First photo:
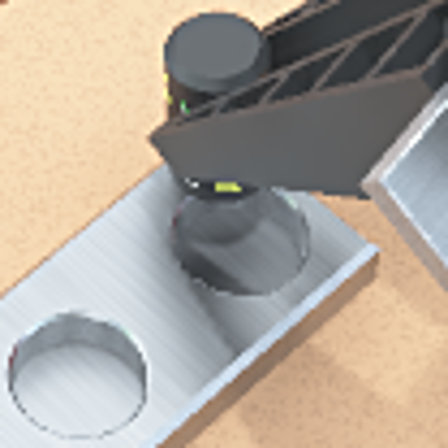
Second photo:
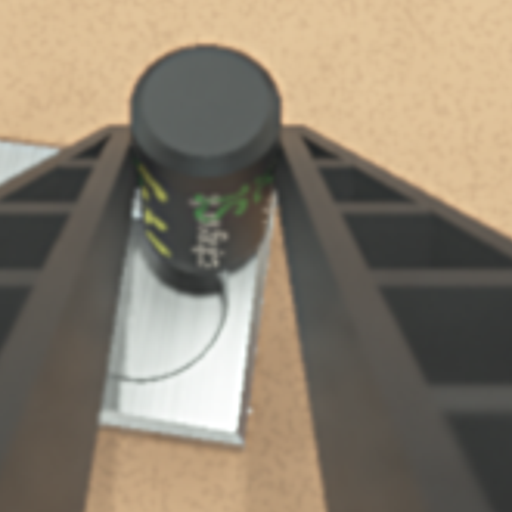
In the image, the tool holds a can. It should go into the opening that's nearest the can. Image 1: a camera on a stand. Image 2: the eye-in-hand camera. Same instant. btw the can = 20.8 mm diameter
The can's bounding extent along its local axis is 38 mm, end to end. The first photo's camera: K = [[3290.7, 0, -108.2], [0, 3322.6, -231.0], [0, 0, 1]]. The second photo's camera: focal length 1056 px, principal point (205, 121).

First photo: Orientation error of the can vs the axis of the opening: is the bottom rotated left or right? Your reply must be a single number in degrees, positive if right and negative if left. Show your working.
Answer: Bottom at (221, 168)
30 mm back along its center line: (217, 71)
If it were straight, that would be at (229, 82)
The difference has a component of 12.6 px left
At about 5.11 px/mm, that's 12.6 / 5.11 = 2.5 mm
Its top leans asin(2.5 / 30) = 5° that way, so its bottom points right
So: +5

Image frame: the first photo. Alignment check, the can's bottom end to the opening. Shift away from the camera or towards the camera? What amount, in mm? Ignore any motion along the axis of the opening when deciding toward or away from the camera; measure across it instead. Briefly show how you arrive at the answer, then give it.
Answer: The first photo: bottom at (221, 168), opening at (240, 236)
The second photo: bottom at (205, 219), opening at (142, 293)
Let g be the gap along the axis, d the offset away from the first photo's camera, and s the offset to the right in the first photo
s ≈ -5.3 mm
In the first photo it looks 13.0 mm out along the axis: 0.54 g + 0.84 d + 0.01 s = 13.0
In the second photo it looks 13.5 mm across the axis (right is positive): 0.98 d + 0.2 s = 13.5
Solving: g = 1.1 mm, d = 14.9 mm
So: towards, 14.9 mm

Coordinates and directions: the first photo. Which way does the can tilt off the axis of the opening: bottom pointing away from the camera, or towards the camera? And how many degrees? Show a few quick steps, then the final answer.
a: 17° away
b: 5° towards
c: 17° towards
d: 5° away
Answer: If it were straight, the can would be seen about 34° from end-on
It's seen about 39° from end-on
Its top leans 39 - 34 = 5° away from the camera, so its bottom points towards the camera
So: b

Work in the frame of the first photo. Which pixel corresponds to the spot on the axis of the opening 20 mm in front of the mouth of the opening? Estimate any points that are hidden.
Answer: (246, 180)

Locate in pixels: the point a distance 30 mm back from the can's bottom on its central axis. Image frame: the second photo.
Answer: (205, 129)

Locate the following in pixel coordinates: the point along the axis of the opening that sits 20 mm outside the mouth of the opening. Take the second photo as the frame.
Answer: (131, 258)

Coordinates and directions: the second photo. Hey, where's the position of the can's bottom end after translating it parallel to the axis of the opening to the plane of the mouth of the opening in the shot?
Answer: (205, 221)

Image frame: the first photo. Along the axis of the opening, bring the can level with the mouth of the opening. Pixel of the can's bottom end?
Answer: (220, 171)

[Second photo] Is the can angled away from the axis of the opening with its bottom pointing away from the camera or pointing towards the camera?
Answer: towards

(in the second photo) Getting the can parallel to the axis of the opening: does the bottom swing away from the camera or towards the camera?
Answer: away
